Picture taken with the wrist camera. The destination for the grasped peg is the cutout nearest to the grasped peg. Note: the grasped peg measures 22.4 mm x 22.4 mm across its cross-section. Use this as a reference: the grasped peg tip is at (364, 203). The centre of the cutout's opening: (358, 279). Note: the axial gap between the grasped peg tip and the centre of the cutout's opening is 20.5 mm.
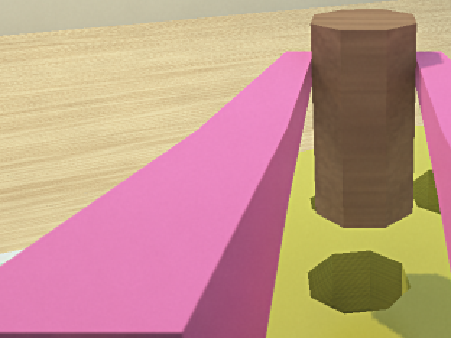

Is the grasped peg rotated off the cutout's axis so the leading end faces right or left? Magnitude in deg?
0°
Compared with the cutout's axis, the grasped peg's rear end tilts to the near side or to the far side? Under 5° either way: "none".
none
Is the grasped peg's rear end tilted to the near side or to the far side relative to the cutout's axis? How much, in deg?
0°
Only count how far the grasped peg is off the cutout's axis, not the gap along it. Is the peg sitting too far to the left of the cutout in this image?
No
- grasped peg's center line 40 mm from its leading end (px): (363, 39)
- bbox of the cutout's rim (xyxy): [307, 251, 409, 313]
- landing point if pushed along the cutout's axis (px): (364, 277)
